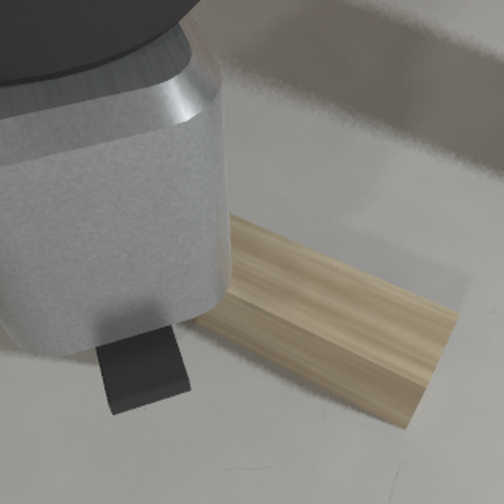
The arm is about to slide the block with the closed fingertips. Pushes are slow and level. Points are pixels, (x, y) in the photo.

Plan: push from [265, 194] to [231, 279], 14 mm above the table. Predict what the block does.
It slides, and turns counterclockwise by about 25° (seen from above).
